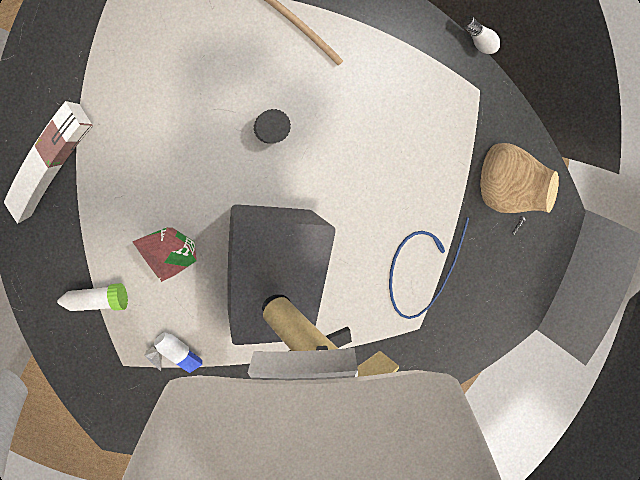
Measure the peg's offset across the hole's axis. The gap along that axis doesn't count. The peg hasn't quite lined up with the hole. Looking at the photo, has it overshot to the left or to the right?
It has overshot to the left.
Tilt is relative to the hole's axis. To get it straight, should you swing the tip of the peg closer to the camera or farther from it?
farther
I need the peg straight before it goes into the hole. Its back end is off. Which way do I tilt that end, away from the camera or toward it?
Toward the camera.
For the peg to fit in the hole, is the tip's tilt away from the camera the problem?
No
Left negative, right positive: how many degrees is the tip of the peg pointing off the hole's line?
-16.9°
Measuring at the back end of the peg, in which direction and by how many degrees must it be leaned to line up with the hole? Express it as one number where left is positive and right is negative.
+16.9°
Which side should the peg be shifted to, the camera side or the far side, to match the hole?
The far side, 7.2 mm.
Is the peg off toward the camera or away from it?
toward
